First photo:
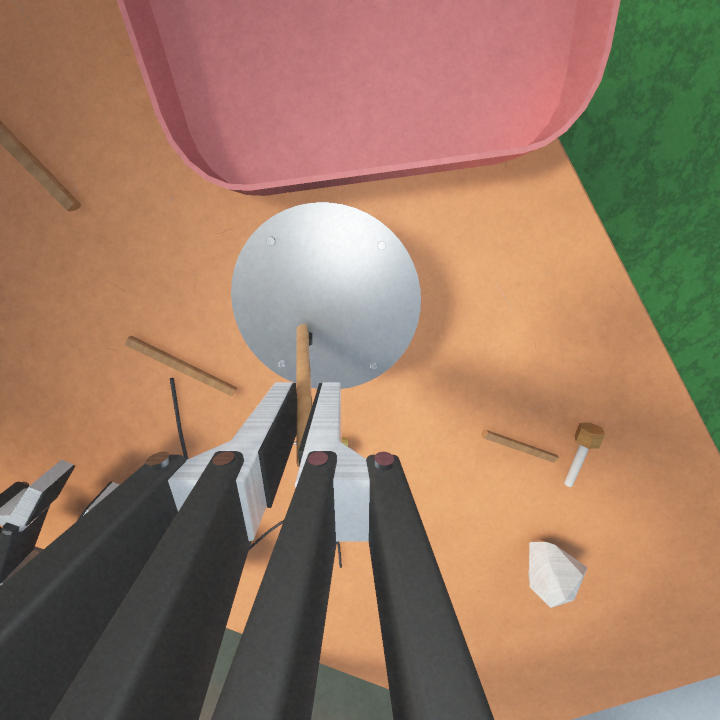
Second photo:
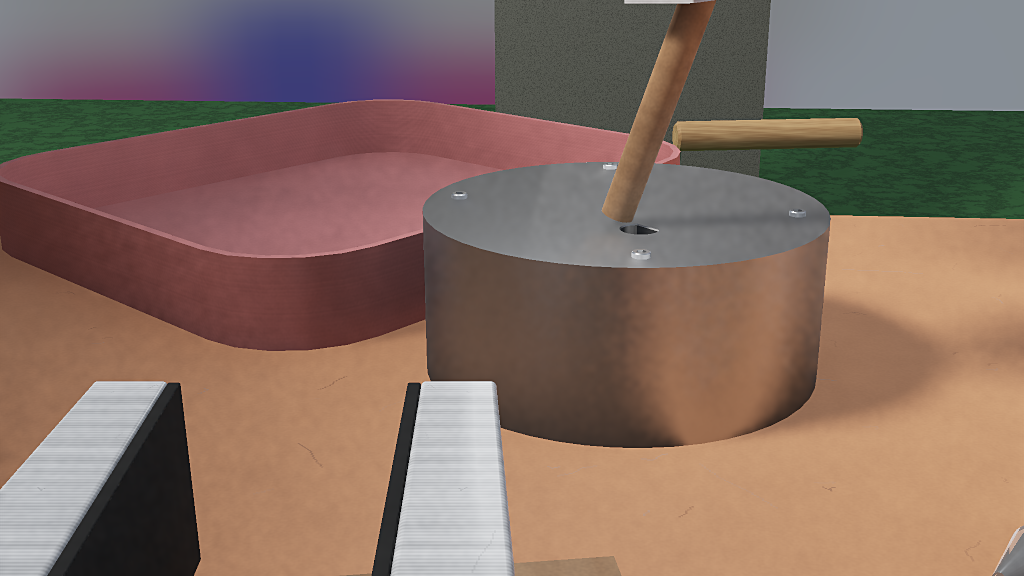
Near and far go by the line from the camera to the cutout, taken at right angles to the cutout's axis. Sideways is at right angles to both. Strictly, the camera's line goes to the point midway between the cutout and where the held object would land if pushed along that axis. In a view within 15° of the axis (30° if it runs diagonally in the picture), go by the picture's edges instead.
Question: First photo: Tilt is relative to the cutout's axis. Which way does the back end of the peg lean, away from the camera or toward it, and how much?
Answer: Away from the camera, 12.2 degrees.
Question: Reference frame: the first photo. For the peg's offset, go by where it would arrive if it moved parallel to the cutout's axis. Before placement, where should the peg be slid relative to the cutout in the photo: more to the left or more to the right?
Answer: It should be slid more to the right.
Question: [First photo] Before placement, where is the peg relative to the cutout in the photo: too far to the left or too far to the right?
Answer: It's too far to the left.
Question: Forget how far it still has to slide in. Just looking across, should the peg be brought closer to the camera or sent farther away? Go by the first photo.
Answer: farther away
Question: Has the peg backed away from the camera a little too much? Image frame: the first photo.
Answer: No
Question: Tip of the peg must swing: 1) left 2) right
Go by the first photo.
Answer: 2
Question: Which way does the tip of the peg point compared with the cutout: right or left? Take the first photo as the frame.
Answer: Left
